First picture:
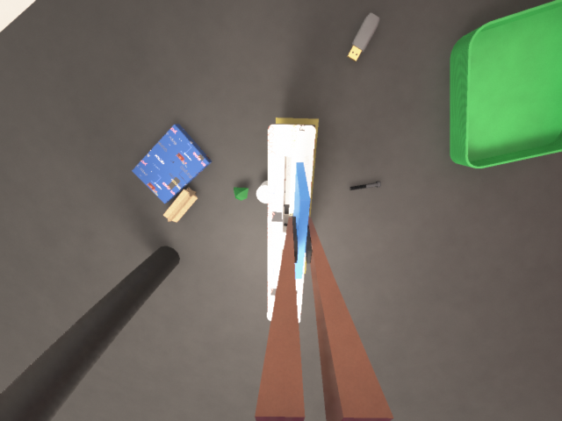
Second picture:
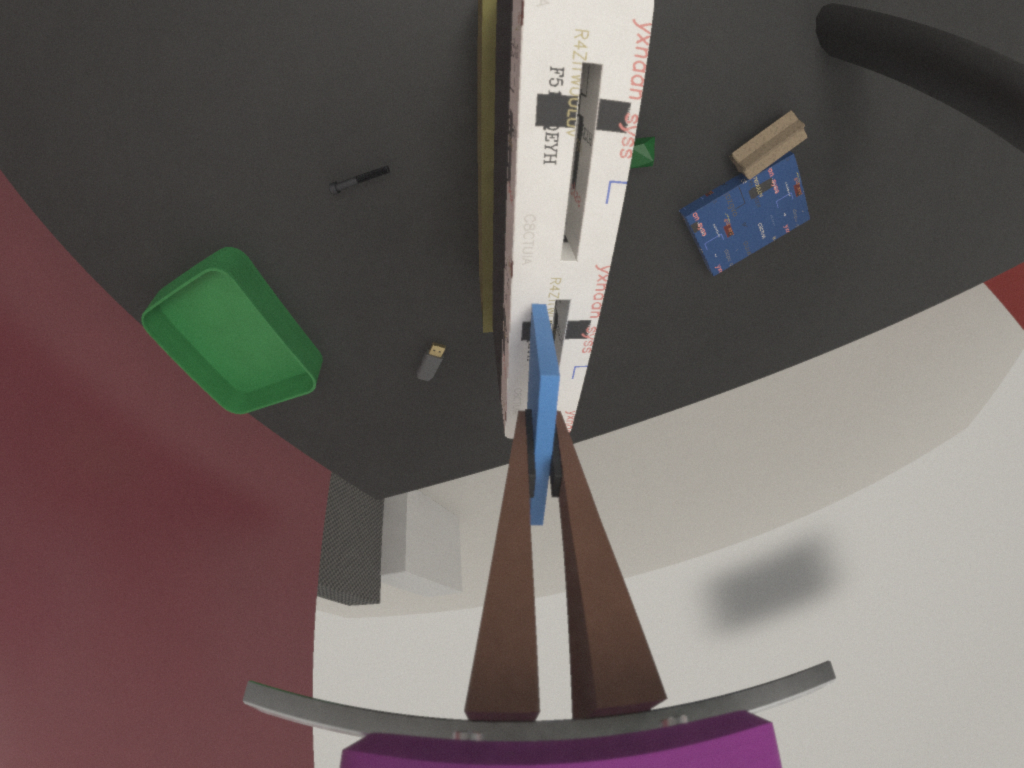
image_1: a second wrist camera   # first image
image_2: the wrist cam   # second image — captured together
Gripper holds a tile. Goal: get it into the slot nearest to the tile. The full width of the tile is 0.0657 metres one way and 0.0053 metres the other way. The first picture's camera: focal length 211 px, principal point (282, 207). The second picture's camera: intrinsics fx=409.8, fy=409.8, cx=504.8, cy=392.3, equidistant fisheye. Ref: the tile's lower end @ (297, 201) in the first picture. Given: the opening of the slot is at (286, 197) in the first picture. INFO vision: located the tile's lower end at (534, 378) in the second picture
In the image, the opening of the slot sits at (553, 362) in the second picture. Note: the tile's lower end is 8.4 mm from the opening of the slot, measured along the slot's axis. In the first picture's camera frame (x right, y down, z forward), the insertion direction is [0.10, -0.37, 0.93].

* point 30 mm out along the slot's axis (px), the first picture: (283, 211)
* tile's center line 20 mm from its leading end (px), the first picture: (298, 217)
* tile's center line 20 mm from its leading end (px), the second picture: (537, 409)
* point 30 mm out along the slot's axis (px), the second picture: (566, 420)
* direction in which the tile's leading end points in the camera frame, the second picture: [0.01, -0.59, 0.81]
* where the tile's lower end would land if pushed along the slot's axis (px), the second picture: (532, 363)
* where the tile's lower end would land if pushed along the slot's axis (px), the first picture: (297, 197)
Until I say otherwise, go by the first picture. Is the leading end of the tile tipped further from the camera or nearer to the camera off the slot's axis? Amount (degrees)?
13° nearer
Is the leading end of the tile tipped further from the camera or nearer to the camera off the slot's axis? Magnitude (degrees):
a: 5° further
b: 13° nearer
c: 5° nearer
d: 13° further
b
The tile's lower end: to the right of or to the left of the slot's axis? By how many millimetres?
9 mm right
